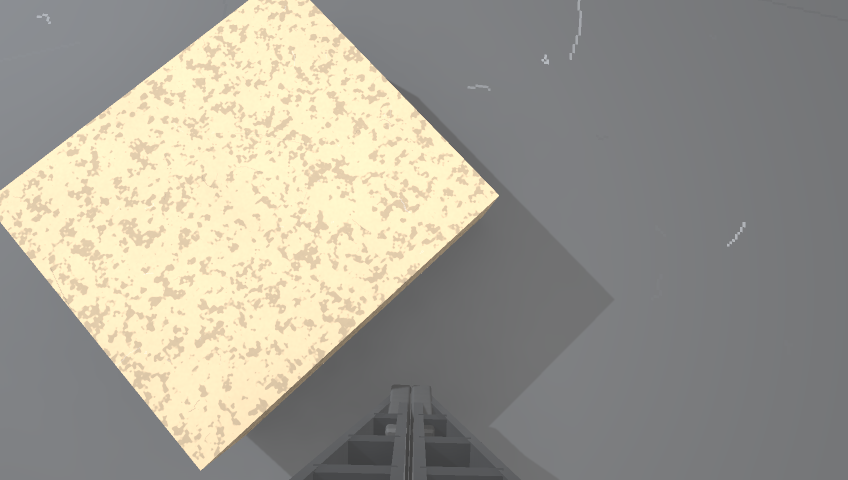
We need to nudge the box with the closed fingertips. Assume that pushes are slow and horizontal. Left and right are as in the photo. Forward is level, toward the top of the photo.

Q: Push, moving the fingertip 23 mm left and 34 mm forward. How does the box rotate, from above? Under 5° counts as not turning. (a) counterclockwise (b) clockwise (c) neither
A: c

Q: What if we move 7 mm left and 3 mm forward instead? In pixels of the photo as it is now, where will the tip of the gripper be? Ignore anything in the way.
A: (383, 410)

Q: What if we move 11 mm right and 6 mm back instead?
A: (456, 449)
